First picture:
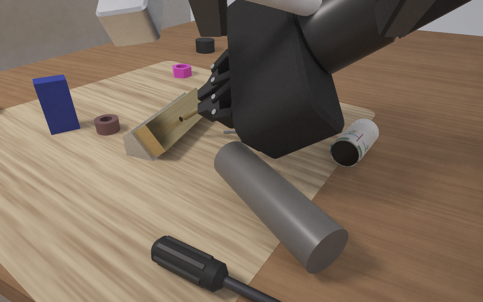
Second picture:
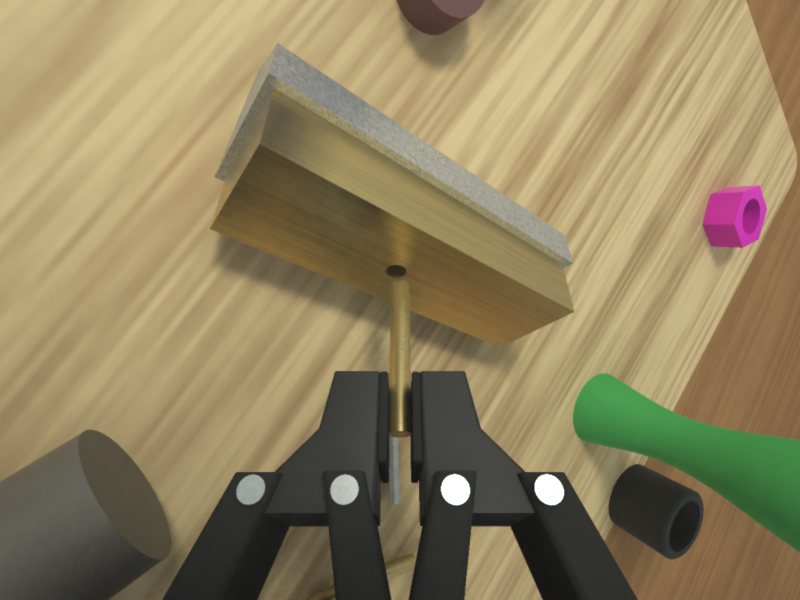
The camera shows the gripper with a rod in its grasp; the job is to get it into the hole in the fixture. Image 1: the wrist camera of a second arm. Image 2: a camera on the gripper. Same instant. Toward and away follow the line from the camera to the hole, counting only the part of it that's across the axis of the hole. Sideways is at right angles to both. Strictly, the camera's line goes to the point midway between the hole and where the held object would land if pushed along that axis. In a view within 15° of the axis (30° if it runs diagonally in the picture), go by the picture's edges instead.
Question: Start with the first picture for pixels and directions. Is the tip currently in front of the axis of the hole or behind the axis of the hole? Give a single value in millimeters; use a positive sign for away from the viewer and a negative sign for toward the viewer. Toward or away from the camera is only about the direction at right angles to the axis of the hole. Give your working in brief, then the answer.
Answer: The first picture: tip at (183, 118), hole at (181, 119)
The second picture: tip at (400, 280), hole at (396, 271)
Let g be the gap along the axis, d the offset away from the first picture's camera, and s the offset downward in the first picture
s ≈ 0.9 mm
In the first picture it looks 2.3 mm out along the axis: 0.77 g + 0.63 d = 2.3
In the second picture it looks 1.0 mm across the axis (right is positive): 0.74 d - 0.67 s = 1.0
Solving: g = 1.2 mm, d = 2.2 mm
So: 2.2
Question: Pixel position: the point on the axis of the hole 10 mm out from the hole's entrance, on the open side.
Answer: (188, 114)
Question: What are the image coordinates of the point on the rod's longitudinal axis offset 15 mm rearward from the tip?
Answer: (194, 112)
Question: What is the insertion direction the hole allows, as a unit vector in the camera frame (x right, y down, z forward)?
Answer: [-0.77, 0.35, 0.53]
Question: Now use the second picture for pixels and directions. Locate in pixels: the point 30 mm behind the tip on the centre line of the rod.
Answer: (400, 397)
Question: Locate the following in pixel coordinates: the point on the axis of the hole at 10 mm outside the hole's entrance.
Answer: (395, 306)
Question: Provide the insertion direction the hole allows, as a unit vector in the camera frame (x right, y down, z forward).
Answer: [0.00, -0.84, 0.55]
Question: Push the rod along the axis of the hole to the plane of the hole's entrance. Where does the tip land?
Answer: (400, 276)
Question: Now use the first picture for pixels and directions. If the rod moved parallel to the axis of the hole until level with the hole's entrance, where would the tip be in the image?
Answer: (182, 119)
